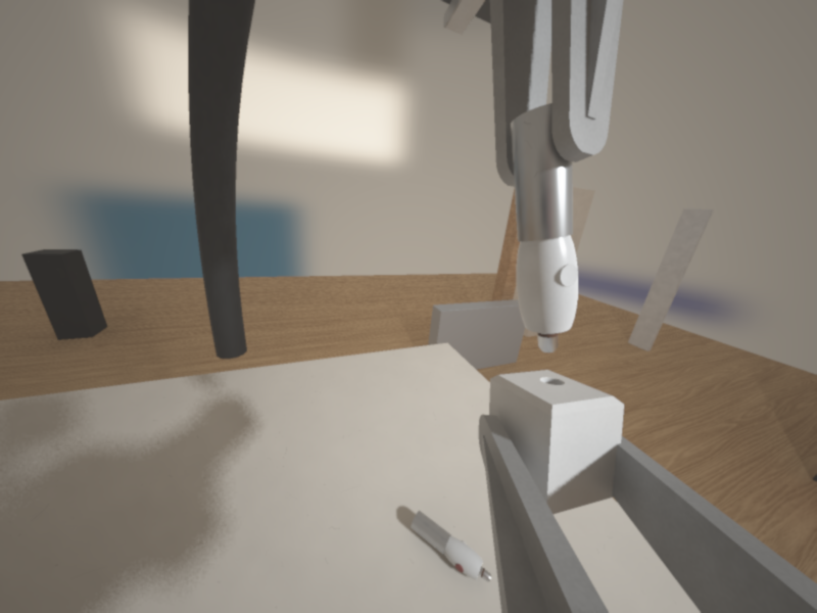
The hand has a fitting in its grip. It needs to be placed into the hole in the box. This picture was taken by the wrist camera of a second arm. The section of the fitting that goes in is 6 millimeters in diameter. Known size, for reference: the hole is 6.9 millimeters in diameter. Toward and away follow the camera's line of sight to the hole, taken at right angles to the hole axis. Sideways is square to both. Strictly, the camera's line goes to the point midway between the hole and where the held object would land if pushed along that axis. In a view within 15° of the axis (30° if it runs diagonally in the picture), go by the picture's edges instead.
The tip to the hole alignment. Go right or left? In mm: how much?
right, 2 mm
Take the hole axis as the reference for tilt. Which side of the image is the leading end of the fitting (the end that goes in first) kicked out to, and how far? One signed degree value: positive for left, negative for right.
-4.1°
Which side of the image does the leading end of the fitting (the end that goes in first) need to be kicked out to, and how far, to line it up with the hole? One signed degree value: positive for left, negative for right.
4.1°
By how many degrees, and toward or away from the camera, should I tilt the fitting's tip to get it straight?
13.0 degrees, toward the camera.
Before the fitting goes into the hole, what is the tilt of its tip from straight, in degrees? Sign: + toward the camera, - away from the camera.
-13.0°
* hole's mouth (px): (552, 381)
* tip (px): (548, 349)
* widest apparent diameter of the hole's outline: 23 px
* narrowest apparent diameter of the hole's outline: 6 px
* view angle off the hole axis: 71.9 degrees
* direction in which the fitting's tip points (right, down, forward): [0.16, 0.96, 0.25]
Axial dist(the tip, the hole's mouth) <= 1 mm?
no
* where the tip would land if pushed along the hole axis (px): (546, 380)
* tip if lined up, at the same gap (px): (554, 350)
